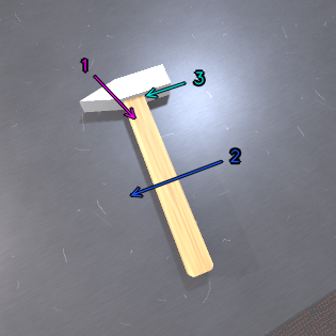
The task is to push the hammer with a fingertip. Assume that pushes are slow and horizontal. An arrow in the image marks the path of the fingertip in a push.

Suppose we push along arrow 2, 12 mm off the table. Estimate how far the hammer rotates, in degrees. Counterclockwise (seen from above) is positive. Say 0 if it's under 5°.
-25
